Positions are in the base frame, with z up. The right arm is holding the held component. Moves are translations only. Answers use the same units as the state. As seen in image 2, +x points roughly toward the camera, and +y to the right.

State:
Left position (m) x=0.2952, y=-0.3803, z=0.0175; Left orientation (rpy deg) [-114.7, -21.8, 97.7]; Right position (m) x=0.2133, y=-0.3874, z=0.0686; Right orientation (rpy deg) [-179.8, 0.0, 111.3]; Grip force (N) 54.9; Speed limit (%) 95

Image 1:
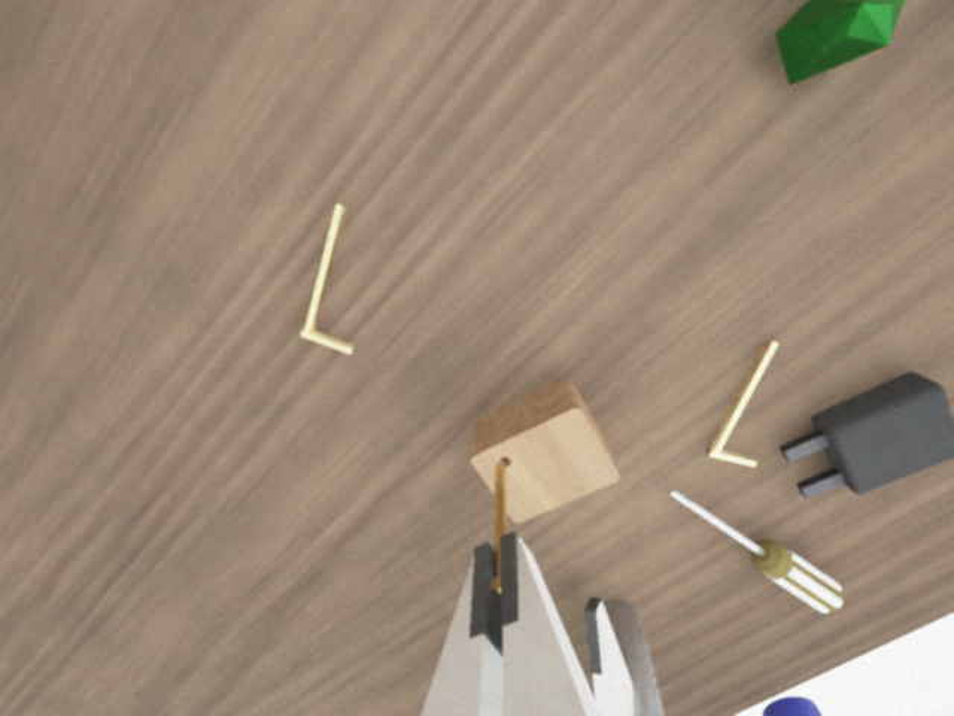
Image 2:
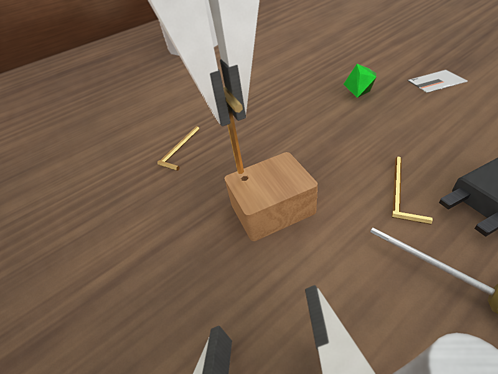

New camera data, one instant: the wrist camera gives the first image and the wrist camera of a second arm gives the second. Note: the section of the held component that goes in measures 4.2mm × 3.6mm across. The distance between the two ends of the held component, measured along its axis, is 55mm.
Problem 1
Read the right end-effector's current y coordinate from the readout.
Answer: -0.3874
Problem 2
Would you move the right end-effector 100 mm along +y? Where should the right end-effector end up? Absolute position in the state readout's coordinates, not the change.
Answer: x=0.2133, y=-0.2874, z=0.0686
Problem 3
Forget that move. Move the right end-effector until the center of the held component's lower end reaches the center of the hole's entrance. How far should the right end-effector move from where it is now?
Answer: x=0.0016, y=0.0017, z=-0.0037
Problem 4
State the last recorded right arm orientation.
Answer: [-179.8, 0.0, 111.3]
